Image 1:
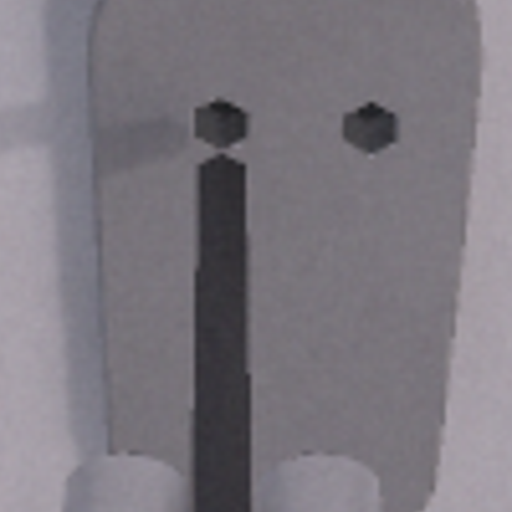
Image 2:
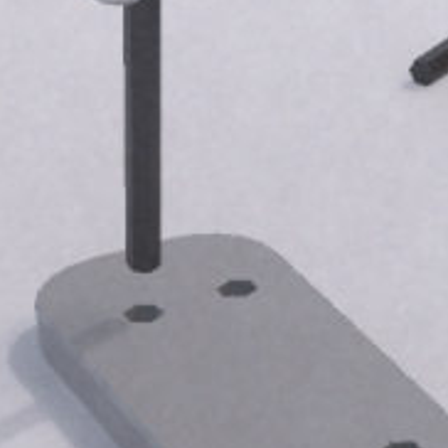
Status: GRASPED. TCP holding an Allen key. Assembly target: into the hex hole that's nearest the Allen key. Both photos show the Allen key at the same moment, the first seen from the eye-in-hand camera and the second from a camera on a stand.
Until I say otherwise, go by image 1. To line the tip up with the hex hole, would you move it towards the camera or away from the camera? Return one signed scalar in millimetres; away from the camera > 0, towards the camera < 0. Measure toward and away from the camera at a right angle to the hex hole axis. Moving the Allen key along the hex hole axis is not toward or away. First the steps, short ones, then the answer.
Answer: Image 1: tip at [221, 172], hex hole at [220, 125]
Image 2: tip at [143, 266], hex hole at [143, 312]
Let g be the gap along the axis, d the offset away from image 1's camera, and s the offset to the right in image 1
s ≈ 0.5 mm
In image 1 it looks 3.7 mm out along the axis: 0.56 g + 0.83 d = 3.7
In image 2 it looks 5.6 mm out along the axis: 0.88 g - 0.45 d + 0.12 s = 5.6
Solving: g = 6.4 mm, d = 0.2 mm
Answer: -0.2
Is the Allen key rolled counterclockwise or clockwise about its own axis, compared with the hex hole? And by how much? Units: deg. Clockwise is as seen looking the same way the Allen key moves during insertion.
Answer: Hard to tell from this view: somewhere between 22° clockwise and 6° counterclockwise. I'd look again from closer, or from another side.
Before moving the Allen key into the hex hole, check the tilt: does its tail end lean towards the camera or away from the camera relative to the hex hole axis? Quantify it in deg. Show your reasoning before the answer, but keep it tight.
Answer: If it were straight, the Allen key would be seen about 35° from end-on
It's seen about 40° from end-on
Its tail end leans 40 - 35 = 5° away from the camera, so its tip points towards the camera
Answer: Away, 5°
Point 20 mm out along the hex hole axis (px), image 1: [204, 277]
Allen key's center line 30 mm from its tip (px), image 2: [142, 37]
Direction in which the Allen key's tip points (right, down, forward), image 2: [-0.05, 0.82, 0.57]
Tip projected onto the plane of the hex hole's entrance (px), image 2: [148, 312]
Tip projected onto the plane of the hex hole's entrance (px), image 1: [226, 128]
